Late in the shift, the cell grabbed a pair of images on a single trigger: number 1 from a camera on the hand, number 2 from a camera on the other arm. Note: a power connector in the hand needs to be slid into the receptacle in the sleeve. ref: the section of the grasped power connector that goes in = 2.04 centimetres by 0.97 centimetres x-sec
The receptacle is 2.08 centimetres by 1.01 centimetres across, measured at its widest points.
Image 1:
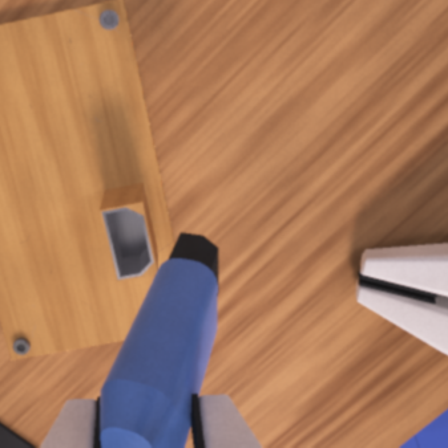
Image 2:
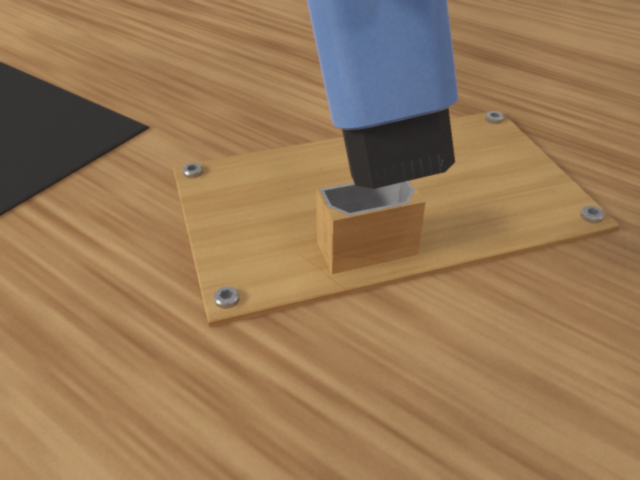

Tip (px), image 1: (200, 267)
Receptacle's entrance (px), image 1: (129, 242)
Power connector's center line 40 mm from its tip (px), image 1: (153, 393)
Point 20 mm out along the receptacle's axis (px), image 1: (126, 276)
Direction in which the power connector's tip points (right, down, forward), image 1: [0.32, -0.38, 0.87]
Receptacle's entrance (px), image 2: (370, 194)
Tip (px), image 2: (404, 173)
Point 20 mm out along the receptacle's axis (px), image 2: (375, 124)
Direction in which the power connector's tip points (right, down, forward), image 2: [0.20, 0.89, 0.41]
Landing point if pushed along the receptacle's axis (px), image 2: (396, 247)
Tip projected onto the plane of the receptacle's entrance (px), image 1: (193, 234)

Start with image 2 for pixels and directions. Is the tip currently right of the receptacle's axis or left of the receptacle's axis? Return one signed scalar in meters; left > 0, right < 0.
-0.007

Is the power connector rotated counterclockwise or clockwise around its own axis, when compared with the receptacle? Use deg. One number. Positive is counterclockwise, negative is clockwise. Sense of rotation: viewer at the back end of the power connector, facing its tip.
-10

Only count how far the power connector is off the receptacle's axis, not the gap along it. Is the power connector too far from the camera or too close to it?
Too close to the camera, by 18 mm.

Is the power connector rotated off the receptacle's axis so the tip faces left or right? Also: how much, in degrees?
Right, 14°

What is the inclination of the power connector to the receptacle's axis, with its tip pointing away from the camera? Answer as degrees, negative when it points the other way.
-15

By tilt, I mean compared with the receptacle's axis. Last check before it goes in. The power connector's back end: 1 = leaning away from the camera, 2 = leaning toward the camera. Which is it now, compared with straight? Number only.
1
